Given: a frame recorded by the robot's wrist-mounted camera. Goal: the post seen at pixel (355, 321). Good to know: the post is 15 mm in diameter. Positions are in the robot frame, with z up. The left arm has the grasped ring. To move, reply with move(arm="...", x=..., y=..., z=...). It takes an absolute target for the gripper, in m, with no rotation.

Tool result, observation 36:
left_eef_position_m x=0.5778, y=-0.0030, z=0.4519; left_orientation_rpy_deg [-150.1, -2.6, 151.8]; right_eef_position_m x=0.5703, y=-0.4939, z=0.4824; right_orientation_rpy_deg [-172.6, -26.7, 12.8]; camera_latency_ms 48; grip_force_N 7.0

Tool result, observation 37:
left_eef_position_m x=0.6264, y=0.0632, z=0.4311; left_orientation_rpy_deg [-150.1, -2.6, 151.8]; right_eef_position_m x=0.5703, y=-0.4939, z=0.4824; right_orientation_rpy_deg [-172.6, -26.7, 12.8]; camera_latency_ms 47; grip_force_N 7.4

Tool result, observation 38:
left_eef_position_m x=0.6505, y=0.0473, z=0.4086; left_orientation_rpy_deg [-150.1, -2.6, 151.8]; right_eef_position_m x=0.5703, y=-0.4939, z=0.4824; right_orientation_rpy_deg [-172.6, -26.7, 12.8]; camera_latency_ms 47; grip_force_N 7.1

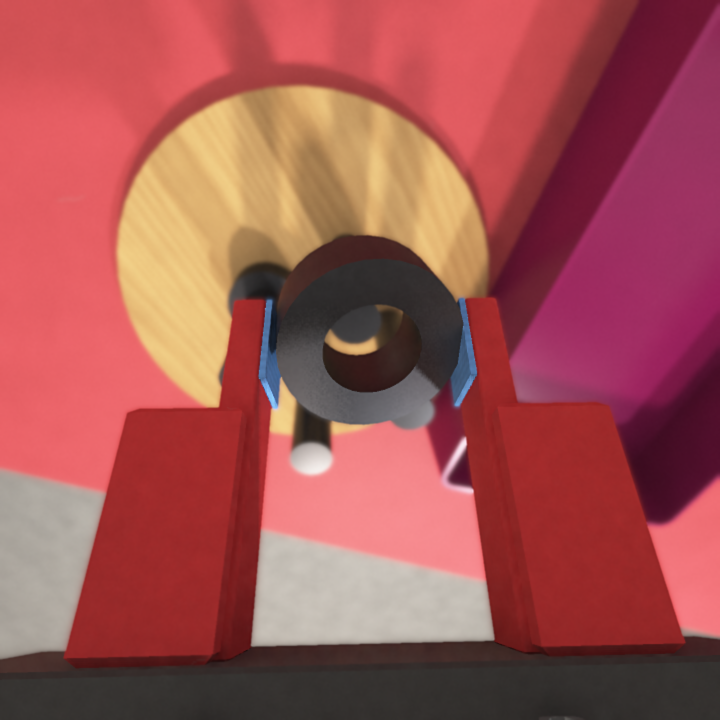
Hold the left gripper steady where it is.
move(arm="left", x=0.6505, y=0.0473, z=0.4086)

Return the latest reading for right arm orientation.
[-172.6, -26.7, 12.8]

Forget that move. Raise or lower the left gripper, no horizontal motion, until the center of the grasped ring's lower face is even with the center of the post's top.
move(arm="left", x=0.6505, y=0.0473, z=0.3693)
